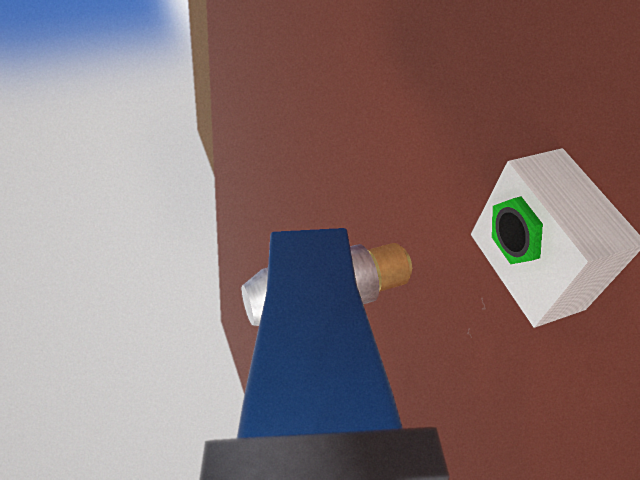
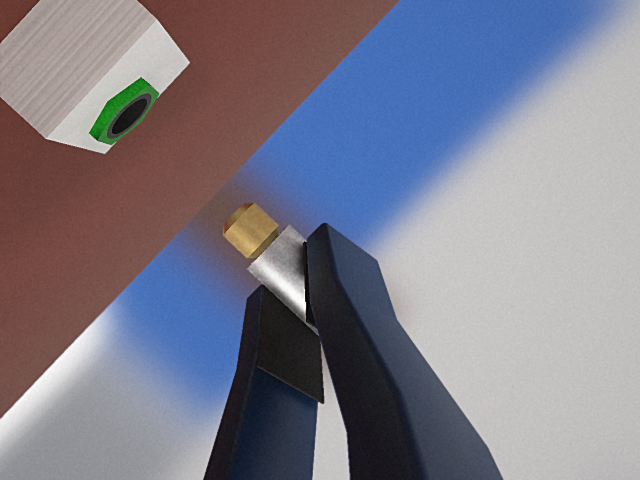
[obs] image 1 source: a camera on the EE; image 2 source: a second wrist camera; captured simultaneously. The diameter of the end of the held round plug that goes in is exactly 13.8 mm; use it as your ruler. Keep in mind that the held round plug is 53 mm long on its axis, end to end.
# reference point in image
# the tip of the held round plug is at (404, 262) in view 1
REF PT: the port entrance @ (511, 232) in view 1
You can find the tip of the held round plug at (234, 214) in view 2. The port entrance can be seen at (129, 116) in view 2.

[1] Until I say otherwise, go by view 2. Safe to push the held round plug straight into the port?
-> Yes. It's lined up and straight, so push it straight in.
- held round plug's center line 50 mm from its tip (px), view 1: (256, 302)
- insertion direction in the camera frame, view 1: [0.92, -0.24, 0.30]
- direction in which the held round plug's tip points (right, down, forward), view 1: [0.93, -0.23, 0.30]
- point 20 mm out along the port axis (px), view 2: (179, 163)
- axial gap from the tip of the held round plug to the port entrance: 42 mm
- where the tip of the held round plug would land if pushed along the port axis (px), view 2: (129, 116)
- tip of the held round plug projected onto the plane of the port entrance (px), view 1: (511, 231)
